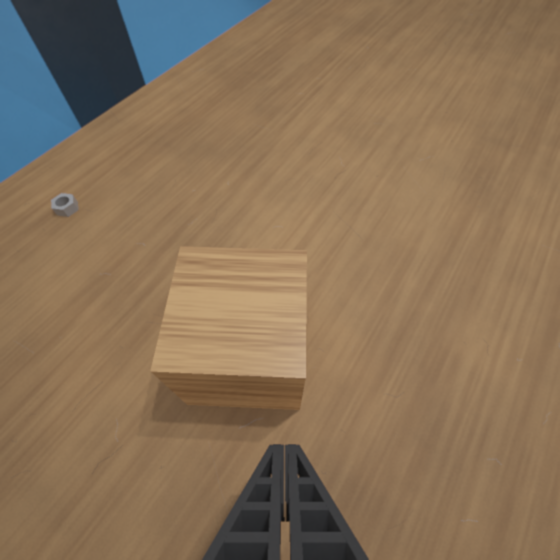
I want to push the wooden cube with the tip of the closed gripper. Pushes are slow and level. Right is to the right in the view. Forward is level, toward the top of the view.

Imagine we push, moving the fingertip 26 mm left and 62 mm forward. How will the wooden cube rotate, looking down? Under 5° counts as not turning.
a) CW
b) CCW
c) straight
c
